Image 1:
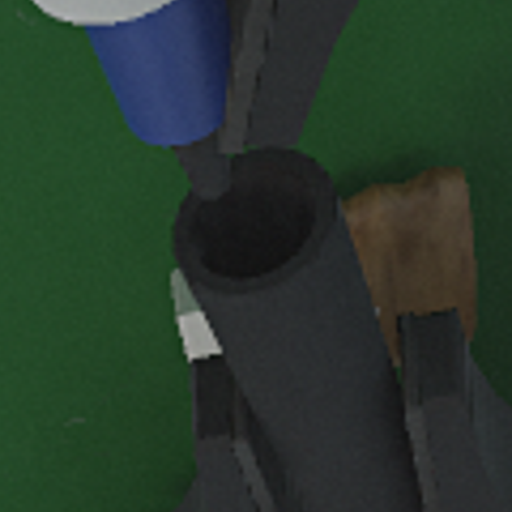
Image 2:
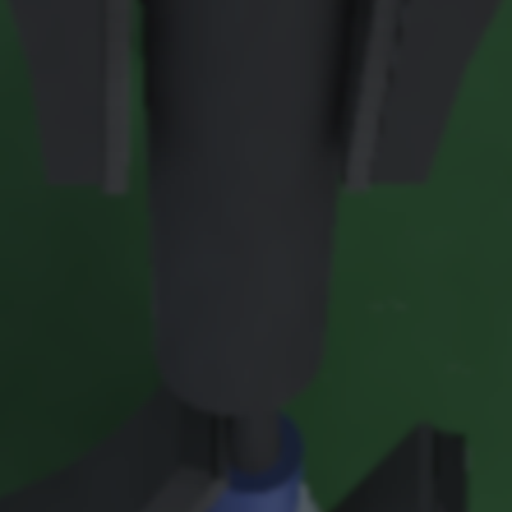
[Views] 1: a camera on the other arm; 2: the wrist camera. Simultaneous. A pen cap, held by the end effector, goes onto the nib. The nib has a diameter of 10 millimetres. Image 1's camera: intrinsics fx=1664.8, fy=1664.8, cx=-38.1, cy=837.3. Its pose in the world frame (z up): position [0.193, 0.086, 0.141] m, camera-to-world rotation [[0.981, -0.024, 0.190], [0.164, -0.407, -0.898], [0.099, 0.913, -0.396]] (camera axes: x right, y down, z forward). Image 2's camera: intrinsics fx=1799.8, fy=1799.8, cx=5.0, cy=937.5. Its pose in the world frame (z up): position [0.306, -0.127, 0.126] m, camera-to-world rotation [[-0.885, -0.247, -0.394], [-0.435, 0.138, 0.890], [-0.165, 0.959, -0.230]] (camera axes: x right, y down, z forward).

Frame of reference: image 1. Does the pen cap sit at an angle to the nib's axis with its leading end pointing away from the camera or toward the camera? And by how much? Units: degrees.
toward, 5 degrees
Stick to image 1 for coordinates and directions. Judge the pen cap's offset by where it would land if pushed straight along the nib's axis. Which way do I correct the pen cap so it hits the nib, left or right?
left
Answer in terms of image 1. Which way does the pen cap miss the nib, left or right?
right
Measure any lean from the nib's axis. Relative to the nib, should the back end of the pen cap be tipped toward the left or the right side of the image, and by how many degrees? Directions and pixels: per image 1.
Toward the left side, 3 degrees
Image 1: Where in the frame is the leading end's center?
(252, 220)
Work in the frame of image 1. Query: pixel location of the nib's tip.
(213, 183)
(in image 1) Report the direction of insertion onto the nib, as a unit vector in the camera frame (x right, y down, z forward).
[-0.36, -0.33, -0.87]
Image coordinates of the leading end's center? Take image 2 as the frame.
(239, 348)
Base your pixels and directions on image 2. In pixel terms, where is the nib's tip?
(259, 389)
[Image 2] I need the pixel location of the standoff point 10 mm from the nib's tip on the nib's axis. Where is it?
(266, 320)
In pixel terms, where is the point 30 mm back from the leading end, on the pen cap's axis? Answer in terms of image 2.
(246, 48)
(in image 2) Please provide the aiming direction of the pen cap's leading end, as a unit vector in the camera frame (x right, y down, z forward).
[0.11, 0.35, 0.93]
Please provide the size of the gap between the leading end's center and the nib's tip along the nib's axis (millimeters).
5.6 mm
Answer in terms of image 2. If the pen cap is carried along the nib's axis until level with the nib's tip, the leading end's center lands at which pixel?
(236, 386)
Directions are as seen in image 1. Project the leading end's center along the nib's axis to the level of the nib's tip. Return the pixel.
(237, 173)
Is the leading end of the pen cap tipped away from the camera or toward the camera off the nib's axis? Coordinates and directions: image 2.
toward
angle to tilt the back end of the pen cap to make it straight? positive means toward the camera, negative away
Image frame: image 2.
+6°
